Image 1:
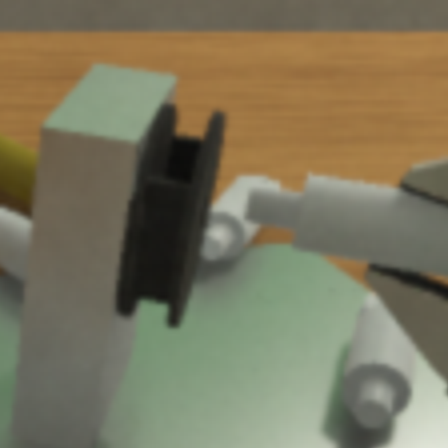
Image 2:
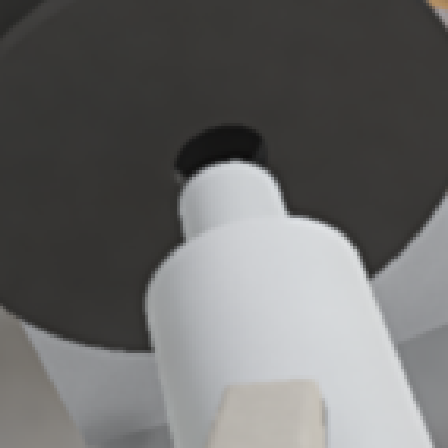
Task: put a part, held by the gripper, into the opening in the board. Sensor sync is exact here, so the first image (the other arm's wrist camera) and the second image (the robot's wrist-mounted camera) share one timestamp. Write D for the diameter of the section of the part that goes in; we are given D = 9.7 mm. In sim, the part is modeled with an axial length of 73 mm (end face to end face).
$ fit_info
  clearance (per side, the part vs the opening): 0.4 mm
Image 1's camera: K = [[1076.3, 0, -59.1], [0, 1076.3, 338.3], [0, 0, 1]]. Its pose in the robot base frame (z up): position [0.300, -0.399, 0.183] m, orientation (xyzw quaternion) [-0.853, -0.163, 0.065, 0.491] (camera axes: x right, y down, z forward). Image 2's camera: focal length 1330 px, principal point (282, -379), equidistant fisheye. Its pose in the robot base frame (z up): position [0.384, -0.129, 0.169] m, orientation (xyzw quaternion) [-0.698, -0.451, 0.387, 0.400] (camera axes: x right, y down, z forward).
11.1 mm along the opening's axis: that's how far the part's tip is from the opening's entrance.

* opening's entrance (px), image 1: (203, 214)
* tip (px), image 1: (248, 203)
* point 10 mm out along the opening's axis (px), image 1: (241, 220)
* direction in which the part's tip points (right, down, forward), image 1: [-0.91, -0.22, 0.35]
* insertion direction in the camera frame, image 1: [-0.94, -0.22, 0.27]
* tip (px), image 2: (227, 198)
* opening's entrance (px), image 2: (221, 161)
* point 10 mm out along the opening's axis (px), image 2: (247, 224)
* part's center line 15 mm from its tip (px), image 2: (258, 306)
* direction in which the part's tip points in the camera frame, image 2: [-0.21, -0.30, 0.93]
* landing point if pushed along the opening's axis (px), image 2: (199, 127)
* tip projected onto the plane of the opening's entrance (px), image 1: (206, 195)
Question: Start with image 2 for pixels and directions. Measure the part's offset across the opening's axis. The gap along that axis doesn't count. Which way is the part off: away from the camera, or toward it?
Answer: toward
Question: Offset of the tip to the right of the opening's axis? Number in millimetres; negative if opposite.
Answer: -1
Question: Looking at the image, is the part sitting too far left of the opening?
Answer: Yes
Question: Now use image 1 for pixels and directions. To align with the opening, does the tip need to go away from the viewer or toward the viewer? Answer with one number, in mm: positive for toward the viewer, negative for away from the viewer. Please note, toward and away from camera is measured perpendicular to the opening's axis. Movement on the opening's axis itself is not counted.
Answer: -3
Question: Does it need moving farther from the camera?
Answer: Yes.
